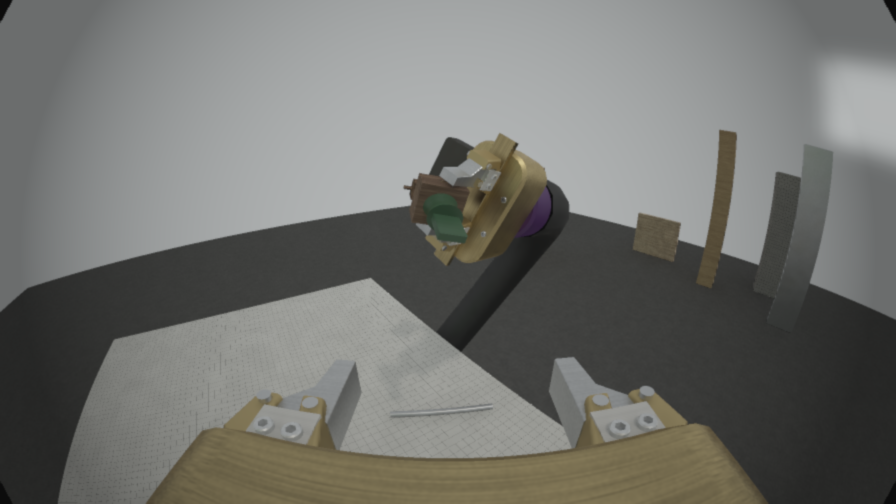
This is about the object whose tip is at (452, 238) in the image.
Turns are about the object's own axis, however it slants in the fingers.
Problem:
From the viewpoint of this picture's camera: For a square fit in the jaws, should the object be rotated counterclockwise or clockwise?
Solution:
Clockwise
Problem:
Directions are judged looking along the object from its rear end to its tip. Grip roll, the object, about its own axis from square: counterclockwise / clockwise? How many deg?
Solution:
Clockwise, 10°
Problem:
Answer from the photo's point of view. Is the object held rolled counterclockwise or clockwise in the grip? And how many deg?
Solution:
Counterclockwise, 10°
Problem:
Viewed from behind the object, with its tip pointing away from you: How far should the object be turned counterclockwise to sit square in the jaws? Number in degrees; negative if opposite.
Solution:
+10
